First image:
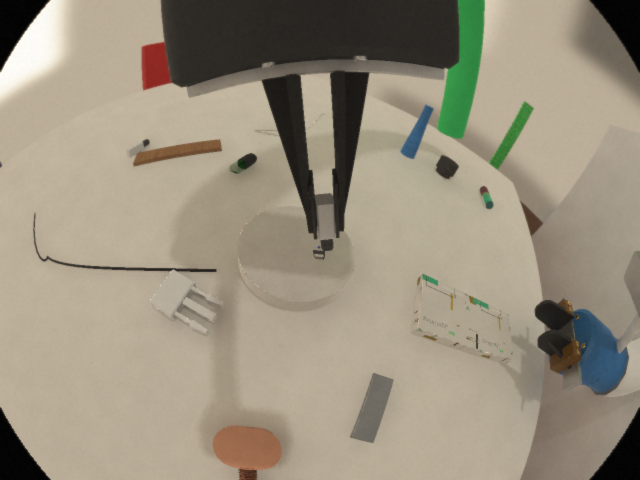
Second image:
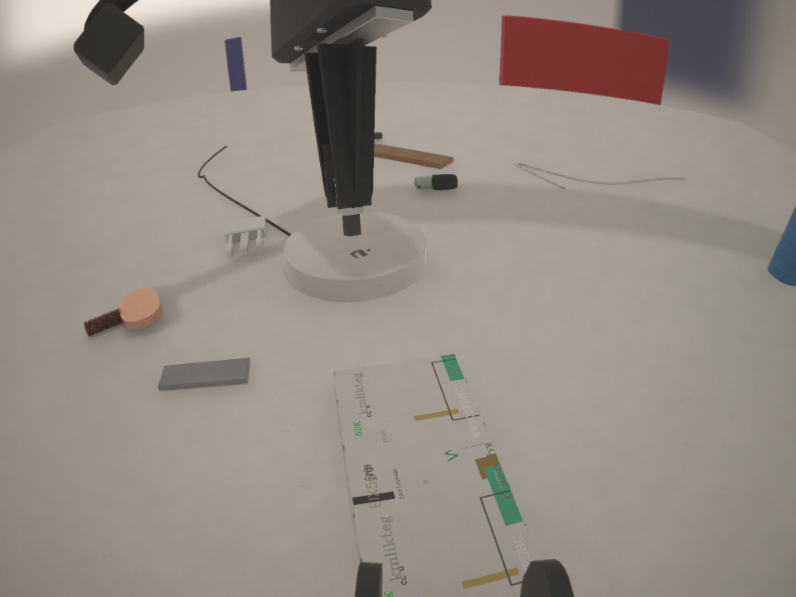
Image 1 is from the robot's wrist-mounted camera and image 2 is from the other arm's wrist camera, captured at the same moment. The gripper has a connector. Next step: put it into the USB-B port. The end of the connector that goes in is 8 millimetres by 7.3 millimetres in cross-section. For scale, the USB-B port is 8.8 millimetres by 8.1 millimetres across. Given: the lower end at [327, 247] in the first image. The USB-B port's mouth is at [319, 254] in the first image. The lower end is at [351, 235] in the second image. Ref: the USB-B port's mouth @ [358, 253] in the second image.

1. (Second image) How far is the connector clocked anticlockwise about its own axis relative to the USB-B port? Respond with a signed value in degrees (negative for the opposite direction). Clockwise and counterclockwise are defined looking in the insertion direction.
2.6

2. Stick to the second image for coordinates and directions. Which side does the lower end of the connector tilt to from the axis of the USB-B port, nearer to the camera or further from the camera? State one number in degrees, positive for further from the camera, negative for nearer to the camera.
-18.2

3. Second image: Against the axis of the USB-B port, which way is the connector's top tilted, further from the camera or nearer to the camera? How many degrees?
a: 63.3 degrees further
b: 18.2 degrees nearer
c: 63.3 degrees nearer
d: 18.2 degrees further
d

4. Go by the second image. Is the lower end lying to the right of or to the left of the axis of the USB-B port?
Left

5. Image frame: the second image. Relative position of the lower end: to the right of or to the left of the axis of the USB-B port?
Left

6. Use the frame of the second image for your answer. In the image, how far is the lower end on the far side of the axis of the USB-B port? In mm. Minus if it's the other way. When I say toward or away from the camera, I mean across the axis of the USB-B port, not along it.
-3.9

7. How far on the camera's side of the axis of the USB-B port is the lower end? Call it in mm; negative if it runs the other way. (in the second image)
3.9
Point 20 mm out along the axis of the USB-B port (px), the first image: [325, 236]
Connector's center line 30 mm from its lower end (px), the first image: [324, 209]
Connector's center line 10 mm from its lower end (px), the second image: [350, 217]
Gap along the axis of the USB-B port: 14.6 mm
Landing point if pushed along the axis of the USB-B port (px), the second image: [353, 257]
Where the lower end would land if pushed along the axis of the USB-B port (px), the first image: [322, 260]

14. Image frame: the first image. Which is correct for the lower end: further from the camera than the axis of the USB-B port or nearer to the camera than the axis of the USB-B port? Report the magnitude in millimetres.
Nearer, 3.5 mm

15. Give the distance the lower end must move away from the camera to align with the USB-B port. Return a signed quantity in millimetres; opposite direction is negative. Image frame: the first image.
3.5
